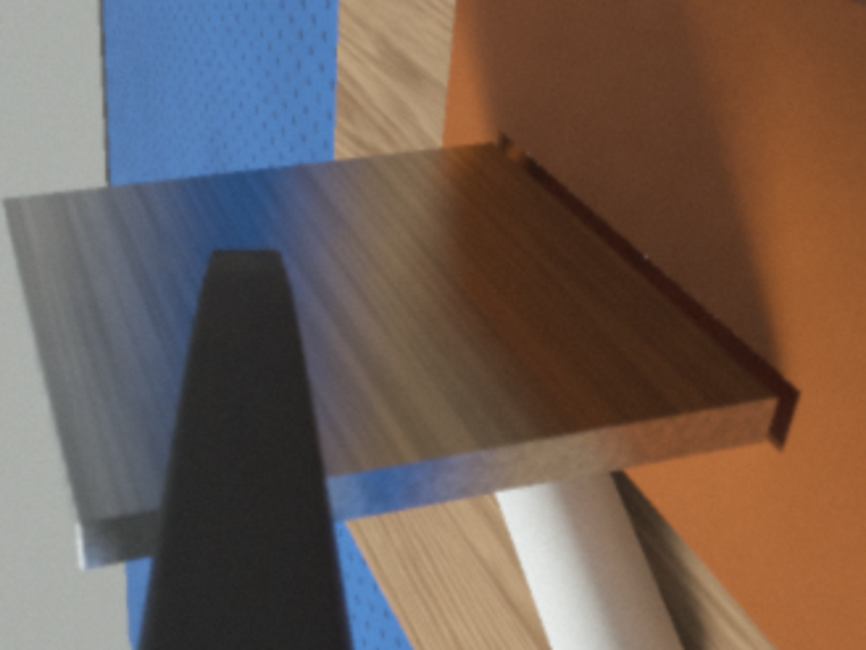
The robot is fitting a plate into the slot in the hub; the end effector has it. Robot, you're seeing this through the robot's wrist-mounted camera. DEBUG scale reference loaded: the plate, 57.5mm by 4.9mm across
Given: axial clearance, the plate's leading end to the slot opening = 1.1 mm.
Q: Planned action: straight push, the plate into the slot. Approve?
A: Yes. It's lined up and straight, so push it straight in.
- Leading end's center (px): (607, 266)
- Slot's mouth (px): (616, 263)
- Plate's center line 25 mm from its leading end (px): (391, 297)
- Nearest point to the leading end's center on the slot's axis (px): (607, 265)
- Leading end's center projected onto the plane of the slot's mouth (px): (615, 264)
